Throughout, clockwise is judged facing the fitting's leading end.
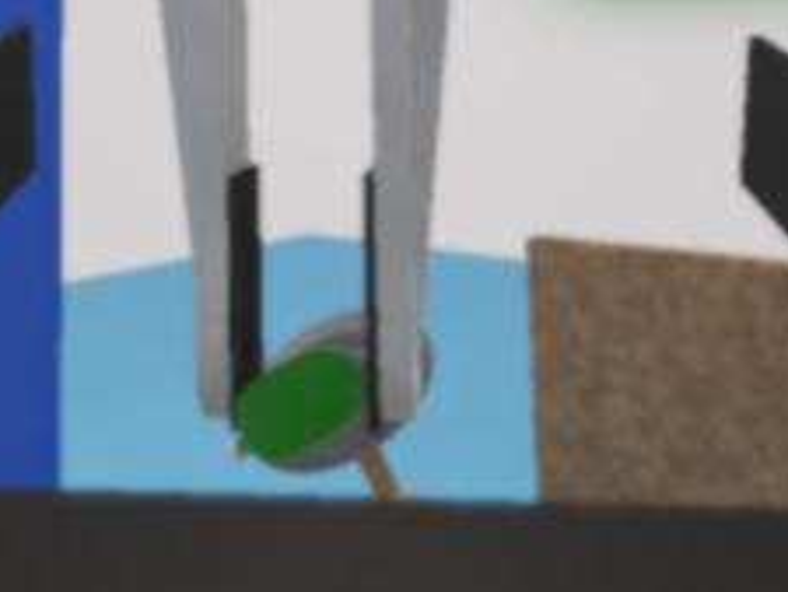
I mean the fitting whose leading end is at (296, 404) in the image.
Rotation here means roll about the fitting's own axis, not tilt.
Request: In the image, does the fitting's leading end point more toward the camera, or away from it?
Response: toward
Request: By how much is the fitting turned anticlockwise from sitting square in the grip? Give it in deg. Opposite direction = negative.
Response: +29
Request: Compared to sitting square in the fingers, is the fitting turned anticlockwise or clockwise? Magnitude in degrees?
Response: anticlockwise, 29°
